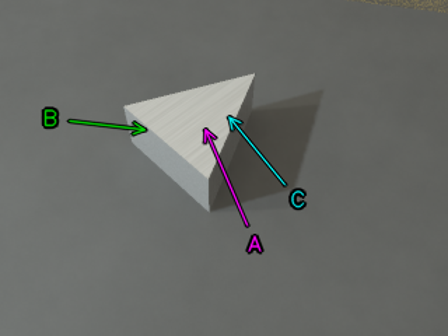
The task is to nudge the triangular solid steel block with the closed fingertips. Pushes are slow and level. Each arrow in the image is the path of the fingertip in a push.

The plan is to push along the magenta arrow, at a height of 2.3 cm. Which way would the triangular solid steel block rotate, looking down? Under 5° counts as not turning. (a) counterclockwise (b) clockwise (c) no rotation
b
